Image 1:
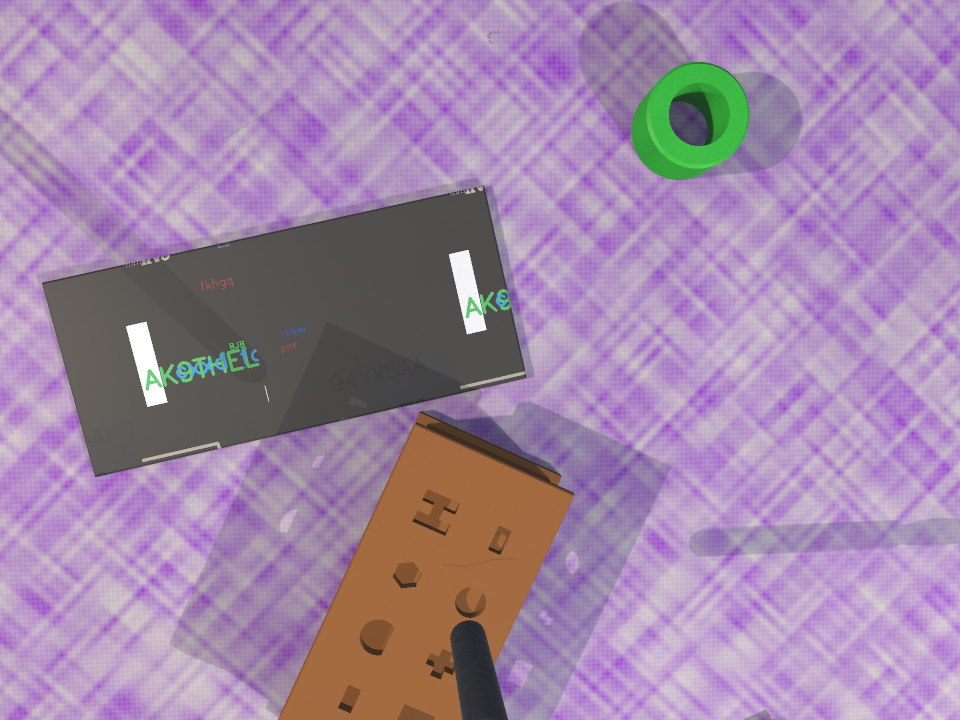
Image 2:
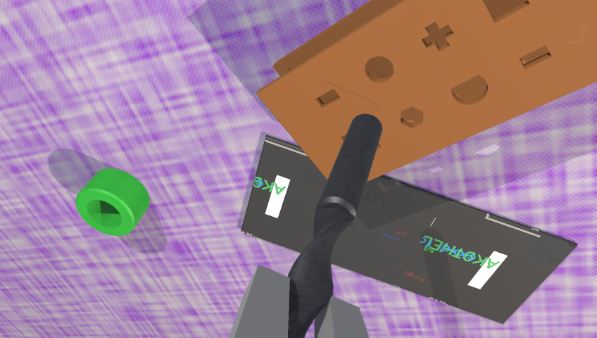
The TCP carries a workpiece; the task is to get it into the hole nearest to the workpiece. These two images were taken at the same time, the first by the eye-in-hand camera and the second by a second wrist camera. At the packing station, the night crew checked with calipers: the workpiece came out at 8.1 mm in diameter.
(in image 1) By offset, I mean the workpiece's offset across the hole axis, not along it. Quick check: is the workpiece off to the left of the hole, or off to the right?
It's off to the left.
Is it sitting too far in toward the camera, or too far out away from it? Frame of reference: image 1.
Too far in toward the camera
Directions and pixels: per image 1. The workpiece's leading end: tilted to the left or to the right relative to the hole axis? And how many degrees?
Left, 4.4°
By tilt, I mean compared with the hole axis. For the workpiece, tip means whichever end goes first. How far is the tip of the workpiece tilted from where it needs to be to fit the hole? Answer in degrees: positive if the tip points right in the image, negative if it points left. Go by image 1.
-4.4°
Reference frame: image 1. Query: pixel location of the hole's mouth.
[470, 602]
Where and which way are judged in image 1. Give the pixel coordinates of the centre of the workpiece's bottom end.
[467, 635]
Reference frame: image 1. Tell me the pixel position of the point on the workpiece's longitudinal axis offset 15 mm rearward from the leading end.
[475, 672]
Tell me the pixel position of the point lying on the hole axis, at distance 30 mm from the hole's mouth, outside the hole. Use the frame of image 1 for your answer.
[474, 662]
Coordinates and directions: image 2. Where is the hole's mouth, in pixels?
[379, 69]
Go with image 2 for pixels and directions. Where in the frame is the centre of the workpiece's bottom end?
[366, 126]
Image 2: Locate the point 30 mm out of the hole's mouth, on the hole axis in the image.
[367, 124]
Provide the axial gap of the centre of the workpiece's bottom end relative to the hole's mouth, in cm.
2.50 cm
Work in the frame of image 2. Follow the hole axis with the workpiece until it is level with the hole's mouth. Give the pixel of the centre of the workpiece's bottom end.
[376, 81]
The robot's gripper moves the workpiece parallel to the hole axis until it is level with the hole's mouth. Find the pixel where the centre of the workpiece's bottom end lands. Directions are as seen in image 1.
[465, 589]
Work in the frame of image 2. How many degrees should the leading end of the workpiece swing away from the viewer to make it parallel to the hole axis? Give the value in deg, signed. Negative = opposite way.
-2.7
